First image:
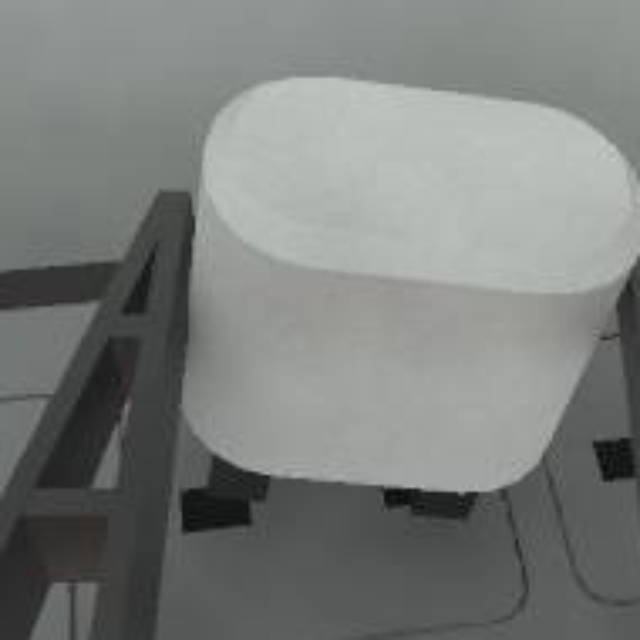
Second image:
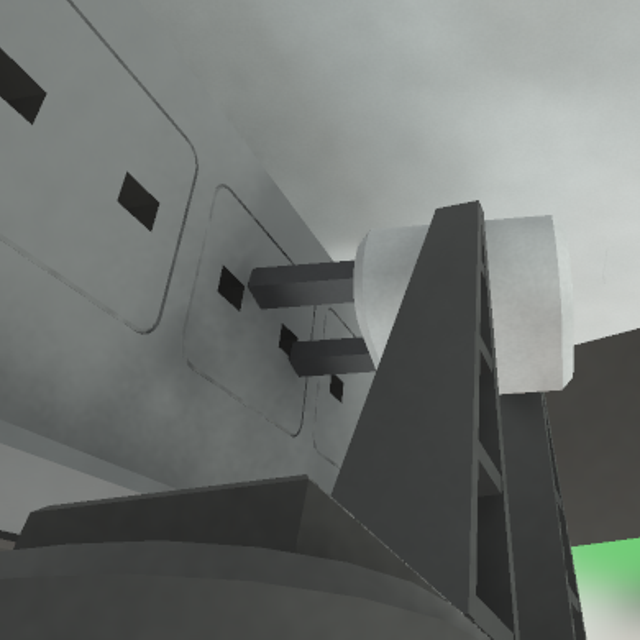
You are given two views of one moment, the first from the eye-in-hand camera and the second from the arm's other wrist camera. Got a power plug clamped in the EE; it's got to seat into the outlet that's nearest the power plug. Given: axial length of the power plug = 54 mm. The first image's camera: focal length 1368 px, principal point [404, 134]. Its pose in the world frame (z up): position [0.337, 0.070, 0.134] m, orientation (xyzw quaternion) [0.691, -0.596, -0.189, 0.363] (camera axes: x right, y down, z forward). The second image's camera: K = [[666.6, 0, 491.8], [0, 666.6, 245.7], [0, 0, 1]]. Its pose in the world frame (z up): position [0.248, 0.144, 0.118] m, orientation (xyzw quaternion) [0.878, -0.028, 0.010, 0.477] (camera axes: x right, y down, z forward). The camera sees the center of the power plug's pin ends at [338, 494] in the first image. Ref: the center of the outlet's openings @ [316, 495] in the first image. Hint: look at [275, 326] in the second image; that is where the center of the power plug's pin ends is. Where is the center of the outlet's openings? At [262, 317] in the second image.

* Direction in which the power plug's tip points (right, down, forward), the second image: [-1.00, 0.08, 0.04]
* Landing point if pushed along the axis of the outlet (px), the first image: [337, 501]
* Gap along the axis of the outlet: 2 mm

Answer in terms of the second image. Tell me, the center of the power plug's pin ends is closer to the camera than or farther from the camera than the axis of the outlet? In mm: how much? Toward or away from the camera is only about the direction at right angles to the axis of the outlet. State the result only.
1 mm farther
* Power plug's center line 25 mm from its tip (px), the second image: [410, 316]

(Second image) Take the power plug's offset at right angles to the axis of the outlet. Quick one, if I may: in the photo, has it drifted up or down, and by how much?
Down, 2 mm
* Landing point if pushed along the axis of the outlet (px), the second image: [267, 327]

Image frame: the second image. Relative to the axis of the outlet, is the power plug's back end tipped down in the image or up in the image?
Down

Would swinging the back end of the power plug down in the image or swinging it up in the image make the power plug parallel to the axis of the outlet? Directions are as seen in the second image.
Up
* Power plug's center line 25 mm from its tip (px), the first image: [376, 363]

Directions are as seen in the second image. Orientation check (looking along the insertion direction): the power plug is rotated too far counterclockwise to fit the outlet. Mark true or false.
False

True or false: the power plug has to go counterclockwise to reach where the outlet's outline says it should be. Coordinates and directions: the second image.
True.
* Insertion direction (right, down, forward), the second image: [-0.98, 0.14, 0.13]

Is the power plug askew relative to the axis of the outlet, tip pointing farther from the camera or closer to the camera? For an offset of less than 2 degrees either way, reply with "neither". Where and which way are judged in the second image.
Closer

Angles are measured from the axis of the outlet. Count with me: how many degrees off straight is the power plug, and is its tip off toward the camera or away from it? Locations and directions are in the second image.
5.2 degrees, toward the camera.
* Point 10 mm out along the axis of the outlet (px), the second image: [314, 310]
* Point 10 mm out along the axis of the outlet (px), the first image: [319, 448]
